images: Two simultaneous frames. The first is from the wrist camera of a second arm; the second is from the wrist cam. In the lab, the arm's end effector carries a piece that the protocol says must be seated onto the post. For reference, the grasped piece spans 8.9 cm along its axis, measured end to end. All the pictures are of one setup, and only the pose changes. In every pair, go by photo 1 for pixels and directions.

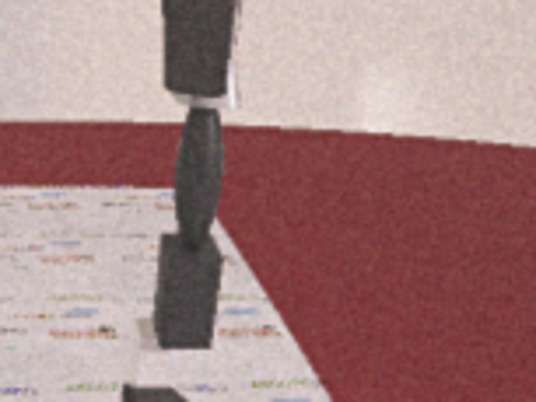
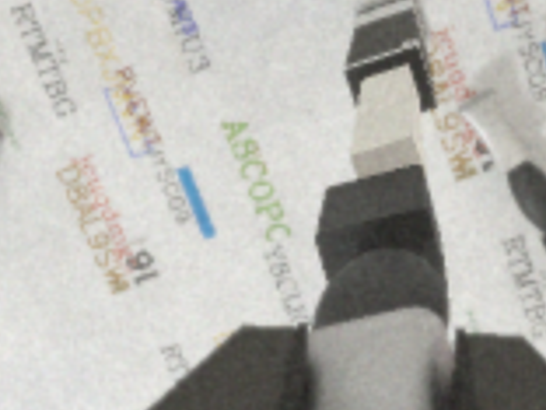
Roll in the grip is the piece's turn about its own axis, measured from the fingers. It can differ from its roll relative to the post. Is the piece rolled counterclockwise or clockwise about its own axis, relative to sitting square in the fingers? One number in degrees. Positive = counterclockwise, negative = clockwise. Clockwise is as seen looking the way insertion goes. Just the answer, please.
16.3
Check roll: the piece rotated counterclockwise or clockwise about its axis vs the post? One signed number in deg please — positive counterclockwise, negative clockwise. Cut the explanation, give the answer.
-3.7
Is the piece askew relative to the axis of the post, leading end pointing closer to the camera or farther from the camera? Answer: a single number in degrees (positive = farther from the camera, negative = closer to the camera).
-0.2
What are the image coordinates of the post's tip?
(152, 328)
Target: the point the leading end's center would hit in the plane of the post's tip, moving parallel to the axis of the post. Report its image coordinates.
(181, 334)

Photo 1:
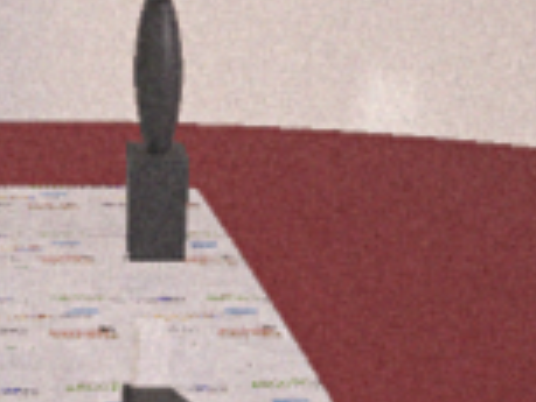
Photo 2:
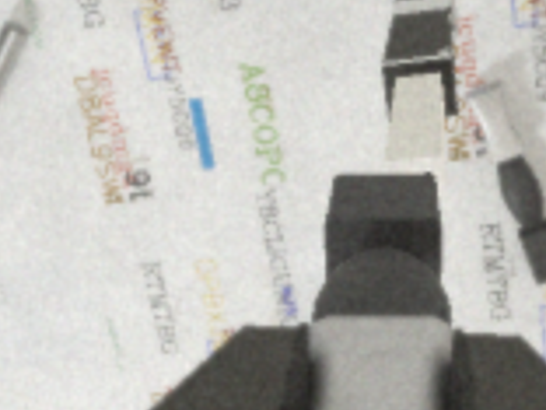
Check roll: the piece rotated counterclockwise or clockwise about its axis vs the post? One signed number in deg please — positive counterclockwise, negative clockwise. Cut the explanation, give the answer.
-6.3
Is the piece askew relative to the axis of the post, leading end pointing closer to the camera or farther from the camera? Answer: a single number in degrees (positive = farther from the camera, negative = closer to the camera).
-1.7
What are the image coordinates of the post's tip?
(152, 328)
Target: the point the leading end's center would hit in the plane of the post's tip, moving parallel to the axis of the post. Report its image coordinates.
(146, 336)

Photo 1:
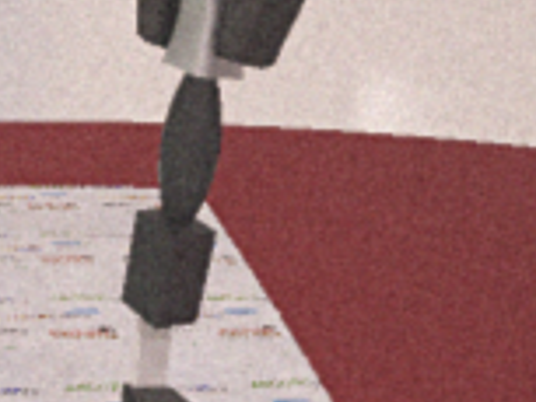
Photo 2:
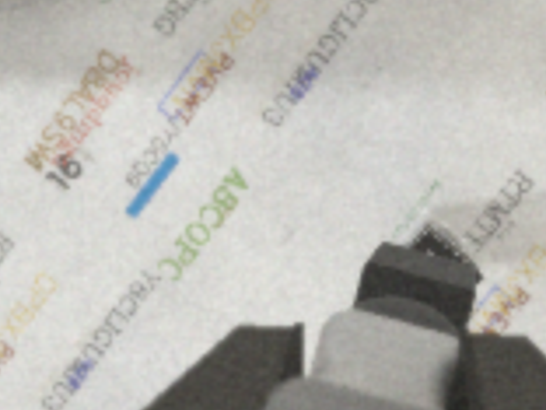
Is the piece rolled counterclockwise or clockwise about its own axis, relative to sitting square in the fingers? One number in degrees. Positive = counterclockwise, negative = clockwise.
-13.0
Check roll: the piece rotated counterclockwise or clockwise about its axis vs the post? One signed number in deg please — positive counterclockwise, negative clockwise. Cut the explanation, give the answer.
24.1
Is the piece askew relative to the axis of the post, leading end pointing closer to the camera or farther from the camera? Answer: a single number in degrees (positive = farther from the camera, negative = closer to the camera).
-1.7
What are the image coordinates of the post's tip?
(152, 328)
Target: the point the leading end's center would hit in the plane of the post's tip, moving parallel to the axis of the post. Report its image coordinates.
(155, 338)
